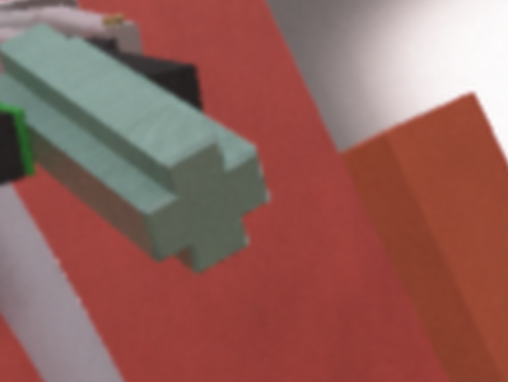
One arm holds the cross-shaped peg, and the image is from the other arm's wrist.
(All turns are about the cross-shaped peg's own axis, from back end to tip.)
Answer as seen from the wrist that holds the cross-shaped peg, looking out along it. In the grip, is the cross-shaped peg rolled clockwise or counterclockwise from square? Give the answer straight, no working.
clockwise

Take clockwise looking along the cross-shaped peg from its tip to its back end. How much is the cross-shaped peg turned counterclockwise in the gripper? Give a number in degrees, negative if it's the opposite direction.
14

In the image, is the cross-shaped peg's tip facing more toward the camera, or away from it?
toward

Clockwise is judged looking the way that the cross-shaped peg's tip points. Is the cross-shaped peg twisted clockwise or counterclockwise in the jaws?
clockwise

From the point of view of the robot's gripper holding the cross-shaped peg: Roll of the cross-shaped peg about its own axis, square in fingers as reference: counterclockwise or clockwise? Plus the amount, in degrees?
14 degrees clockwise
